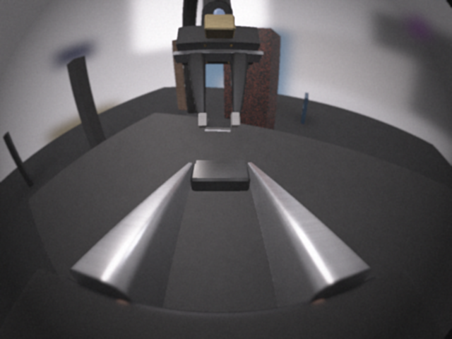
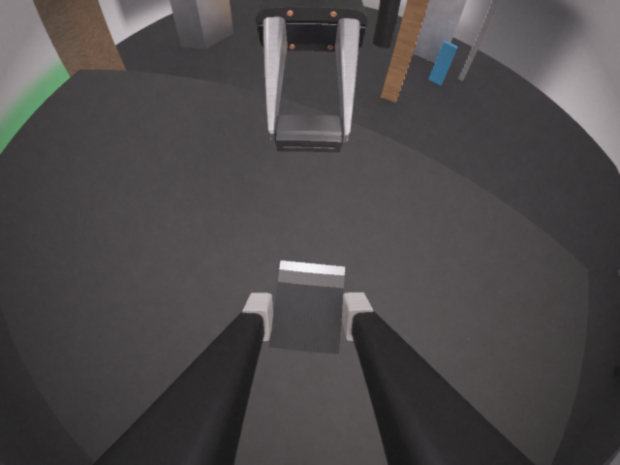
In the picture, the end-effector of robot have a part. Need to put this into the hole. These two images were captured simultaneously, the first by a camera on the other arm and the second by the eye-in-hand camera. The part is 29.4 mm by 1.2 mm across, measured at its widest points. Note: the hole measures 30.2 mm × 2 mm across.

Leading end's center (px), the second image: (312,264)
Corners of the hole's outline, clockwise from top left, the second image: (282,144), (334,145), (334,148), (283,147)
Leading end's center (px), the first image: (217,131)
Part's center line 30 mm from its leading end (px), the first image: (219,121)
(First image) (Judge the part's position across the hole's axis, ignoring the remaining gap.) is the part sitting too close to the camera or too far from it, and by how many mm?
too far from the camera, 5.0 mm
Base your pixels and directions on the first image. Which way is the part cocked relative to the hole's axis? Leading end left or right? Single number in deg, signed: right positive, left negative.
-4
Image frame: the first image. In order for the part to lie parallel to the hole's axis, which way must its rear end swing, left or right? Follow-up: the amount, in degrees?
Left, 4 degrees
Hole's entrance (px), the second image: (308,146)
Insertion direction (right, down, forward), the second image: [0.03, -0.90, 0.44]
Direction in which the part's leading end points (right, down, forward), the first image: [-0.07, 0.62, -0.78]
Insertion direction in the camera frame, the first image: [0.01, 0.62, -0.78]
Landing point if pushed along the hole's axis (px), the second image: (314,152)
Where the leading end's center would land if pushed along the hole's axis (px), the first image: (216,170)
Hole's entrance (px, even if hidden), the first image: (220,165)
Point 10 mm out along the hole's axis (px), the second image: (308,158)
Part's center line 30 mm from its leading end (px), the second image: (306,330)
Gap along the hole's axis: 69.6 mm
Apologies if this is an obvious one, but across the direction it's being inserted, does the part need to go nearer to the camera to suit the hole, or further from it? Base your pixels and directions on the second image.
nearer
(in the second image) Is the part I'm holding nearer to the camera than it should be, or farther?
It's farther than it should be.
